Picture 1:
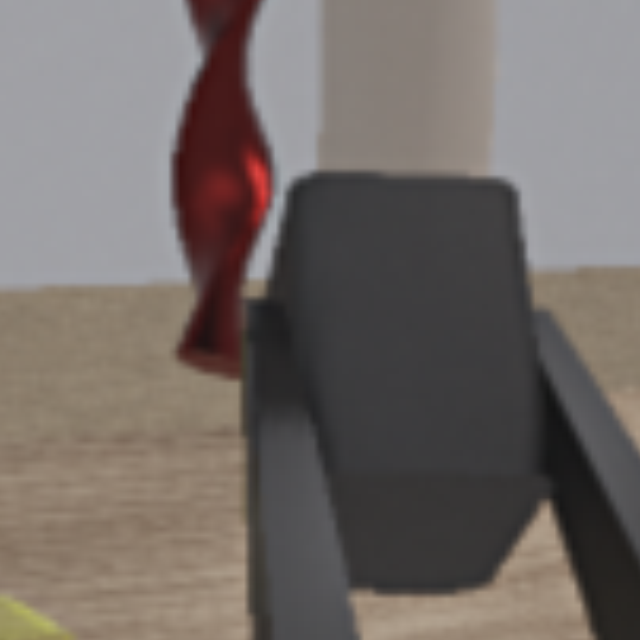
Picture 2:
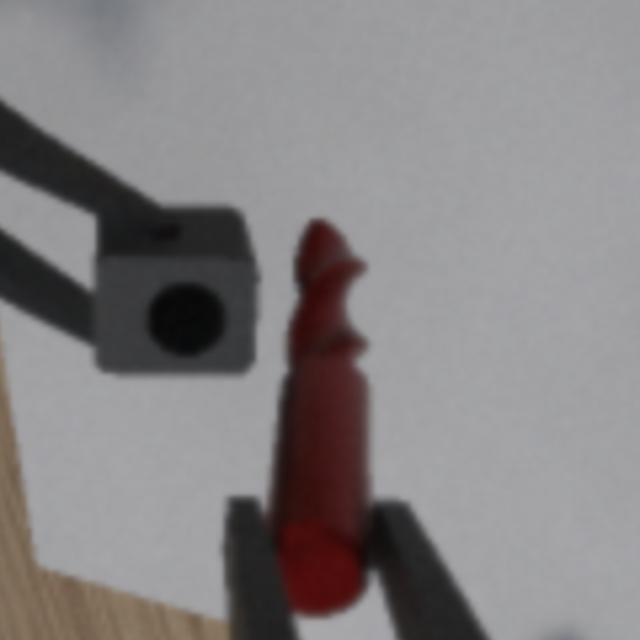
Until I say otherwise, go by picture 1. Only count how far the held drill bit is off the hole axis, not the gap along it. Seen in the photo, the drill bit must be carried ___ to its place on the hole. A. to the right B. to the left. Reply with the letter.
A
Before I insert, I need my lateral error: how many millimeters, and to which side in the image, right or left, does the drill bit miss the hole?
18.2 mm, left
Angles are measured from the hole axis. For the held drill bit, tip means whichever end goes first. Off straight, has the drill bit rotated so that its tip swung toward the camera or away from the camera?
Away from the camera
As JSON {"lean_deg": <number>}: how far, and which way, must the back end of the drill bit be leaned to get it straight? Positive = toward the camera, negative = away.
{"lean_deg": -8}
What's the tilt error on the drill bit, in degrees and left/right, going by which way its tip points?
3° left
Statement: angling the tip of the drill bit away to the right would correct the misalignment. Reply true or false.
true
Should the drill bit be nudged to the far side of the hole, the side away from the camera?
No
